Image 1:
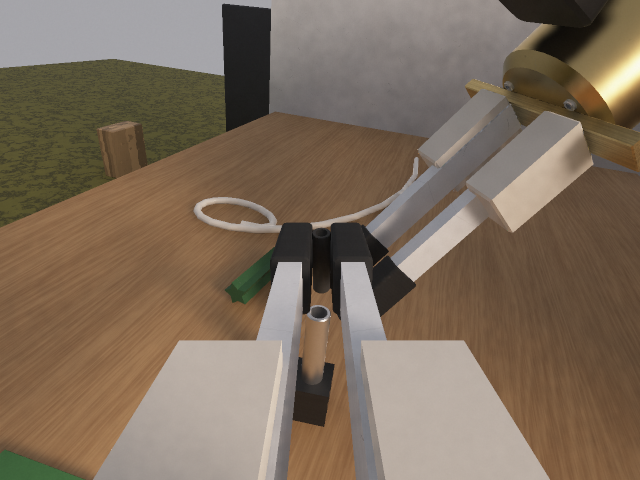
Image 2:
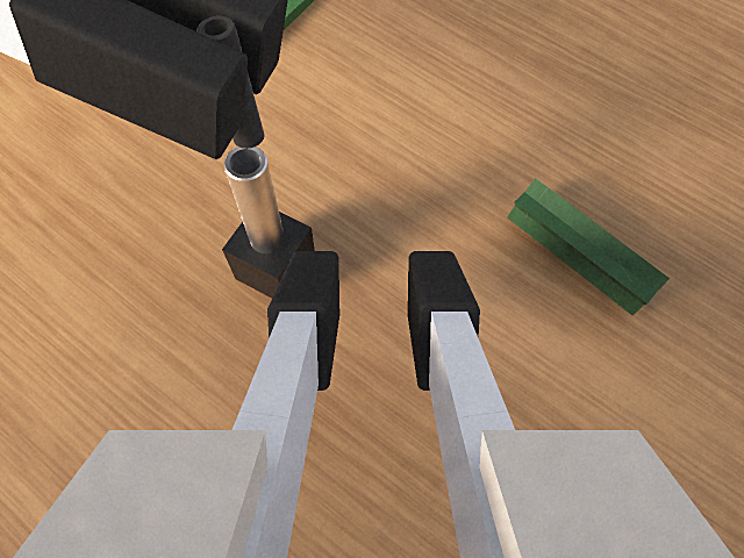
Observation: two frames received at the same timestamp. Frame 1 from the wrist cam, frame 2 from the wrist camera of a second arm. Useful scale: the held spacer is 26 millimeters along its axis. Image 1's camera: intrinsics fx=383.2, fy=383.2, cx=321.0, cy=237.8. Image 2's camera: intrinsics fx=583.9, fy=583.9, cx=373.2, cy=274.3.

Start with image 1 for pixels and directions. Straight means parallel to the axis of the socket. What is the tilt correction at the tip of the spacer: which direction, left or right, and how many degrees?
Left, 5°
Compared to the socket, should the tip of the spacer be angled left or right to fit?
Left.
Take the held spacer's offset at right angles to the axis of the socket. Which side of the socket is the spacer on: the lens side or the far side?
the far side
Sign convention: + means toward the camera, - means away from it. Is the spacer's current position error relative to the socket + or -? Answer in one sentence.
The error is -.
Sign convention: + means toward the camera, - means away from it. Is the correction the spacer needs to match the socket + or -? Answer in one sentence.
The correction is +.
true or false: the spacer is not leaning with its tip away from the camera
false
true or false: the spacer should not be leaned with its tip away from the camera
true
